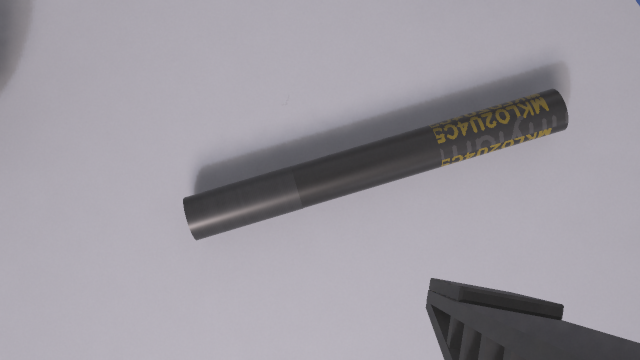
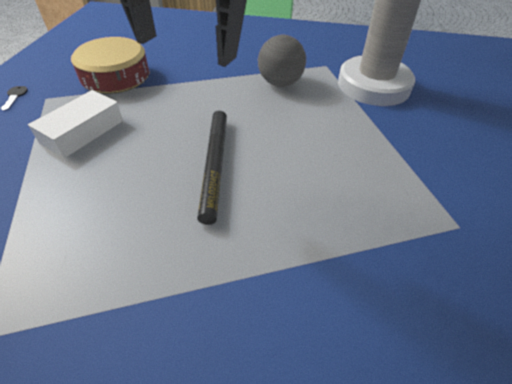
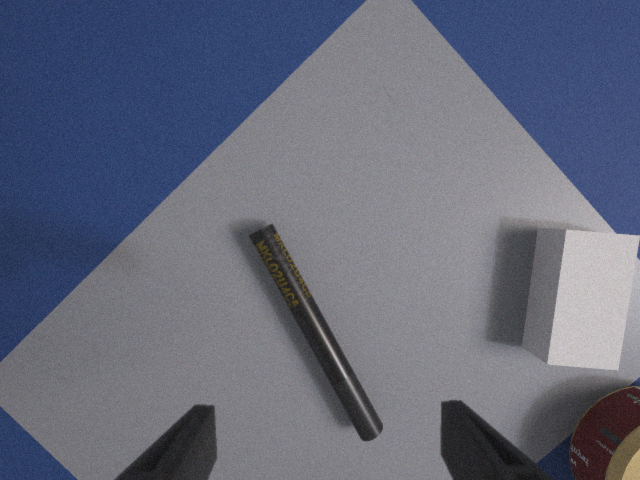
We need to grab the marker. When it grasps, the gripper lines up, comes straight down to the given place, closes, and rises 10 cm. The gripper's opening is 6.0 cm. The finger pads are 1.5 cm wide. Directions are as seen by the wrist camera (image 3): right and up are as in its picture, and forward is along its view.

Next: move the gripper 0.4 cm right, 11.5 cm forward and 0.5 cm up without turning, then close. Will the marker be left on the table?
No.
